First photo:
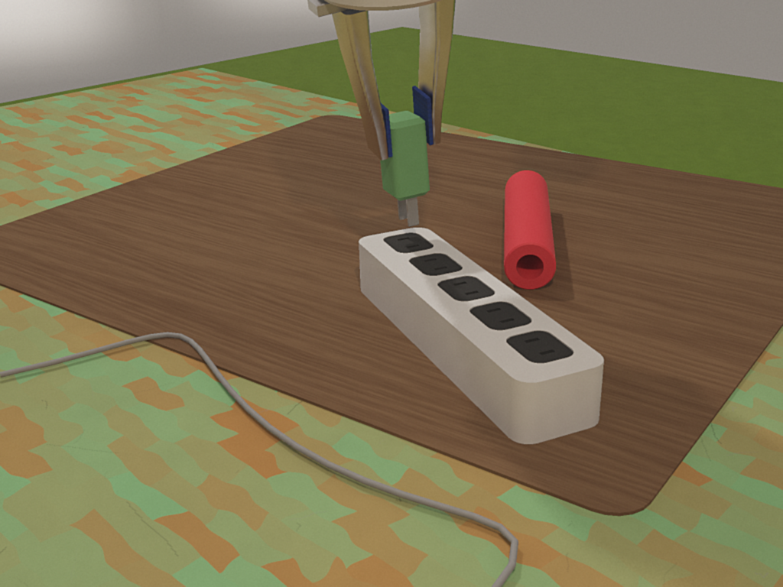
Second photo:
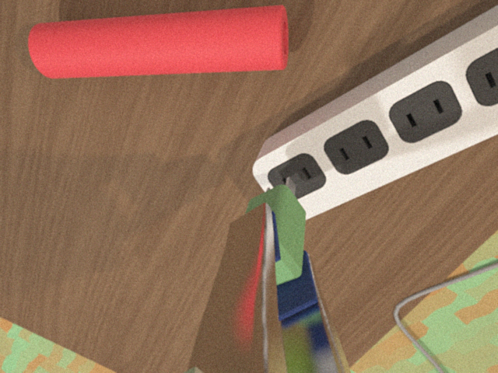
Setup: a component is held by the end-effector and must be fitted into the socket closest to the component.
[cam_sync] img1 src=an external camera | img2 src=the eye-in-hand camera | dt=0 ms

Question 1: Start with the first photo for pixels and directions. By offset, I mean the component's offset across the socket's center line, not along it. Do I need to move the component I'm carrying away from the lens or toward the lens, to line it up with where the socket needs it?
I need to move it toward the lens.
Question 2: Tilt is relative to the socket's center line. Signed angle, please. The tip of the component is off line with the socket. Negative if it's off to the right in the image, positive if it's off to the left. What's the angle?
-3°
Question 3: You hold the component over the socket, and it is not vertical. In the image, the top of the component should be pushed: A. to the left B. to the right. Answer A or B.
B
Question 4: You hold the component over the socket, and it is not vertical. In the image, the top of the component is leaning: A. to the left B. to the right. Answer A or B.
A
